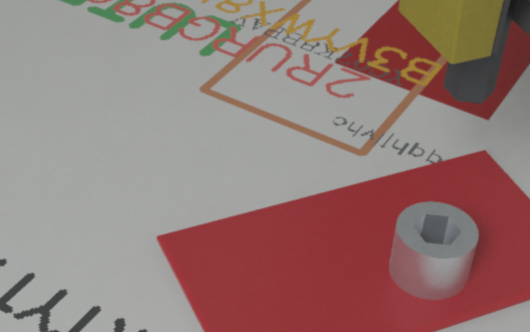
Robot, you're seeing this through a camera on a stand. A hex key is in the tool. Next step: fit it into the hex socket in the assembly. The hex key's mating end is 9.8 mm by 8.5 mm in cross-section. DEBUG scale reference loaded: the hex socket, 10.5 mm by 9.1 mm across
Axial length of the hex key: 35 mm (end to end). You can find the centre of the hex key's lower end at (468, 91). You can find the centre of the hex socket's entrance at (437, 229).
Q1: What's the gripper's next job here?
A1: It's lined up and straight, so slide it straight in.
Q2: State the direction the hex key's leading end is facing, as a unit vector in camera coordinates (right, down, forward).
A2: [-0.07, 0.72, 0.69]
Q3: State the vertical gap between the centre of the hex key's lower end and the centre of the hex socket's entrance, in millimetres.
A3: 36 mm
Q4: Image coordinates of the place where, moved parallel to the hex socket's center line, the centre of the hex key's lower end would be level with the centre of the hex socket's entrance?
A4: (437, 229)
